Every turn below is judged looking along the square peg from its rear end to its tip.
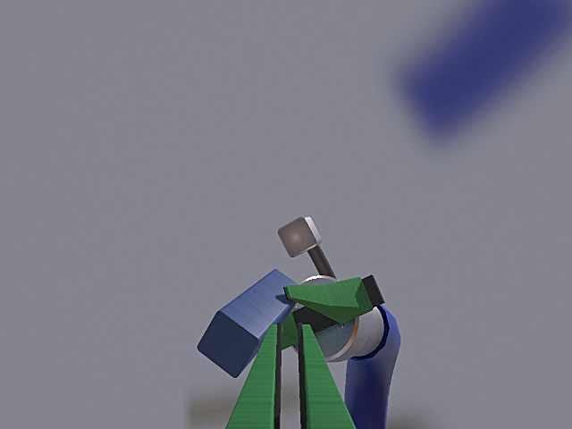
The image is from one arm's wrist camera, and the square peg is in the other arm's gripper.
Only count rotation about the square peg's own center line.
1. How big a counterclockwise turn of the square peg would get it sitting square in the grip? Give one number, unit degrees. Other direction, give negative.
29.3

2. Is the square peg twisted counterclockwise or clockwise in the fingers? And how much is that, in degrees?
clockwise, 29.3°
